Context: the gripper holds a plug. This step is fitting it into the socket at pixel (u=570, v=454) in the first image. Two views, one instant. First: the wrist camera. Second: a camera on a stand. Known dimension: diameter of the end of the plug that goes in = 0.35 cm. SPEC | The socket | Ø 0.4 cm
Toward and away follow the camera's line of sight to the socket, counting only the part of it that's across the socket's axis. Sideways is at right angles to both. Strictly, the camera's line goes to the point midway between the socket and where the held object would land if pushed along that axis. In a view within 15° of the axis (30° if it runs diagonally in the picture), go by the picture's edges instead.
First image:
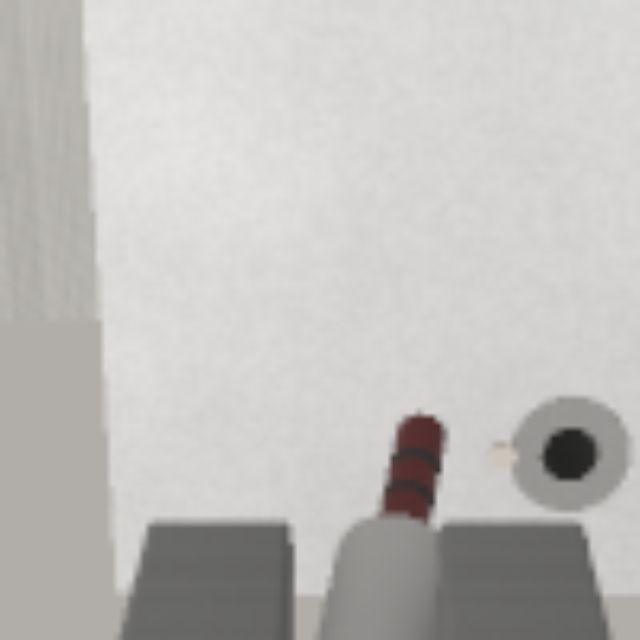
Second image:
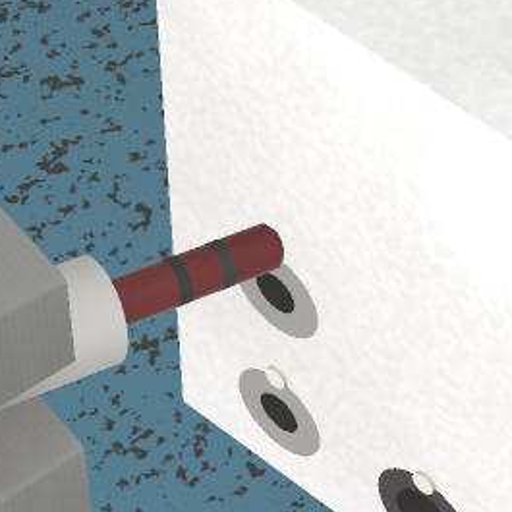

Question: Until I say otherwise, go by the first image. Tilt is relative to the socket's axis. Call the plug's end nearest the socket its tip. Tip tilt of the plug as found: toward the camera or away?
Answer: As found, the tip is tilted 16° toward the camera.
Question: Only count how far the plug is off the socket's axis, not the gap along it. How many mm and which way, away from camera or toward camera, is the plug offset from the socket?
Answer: 5 mm toward the camera.
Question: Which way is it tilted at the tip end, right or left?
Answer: right
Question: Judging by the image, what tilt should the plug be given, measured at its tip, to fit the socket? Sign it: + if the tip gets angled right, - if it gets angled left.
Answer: -11°
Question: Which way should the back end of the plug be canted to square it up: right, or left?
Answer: It should be canted right.
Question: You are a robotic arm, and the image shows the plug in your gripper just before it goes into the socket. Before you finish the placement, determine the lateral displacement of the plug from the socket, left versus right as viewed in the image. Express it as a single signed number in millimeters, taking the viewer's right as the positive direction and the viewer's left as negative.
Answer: -10 mm
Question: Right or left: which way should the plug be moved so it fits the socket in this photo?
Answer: right
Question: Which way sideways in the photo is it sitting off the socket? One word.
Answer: left
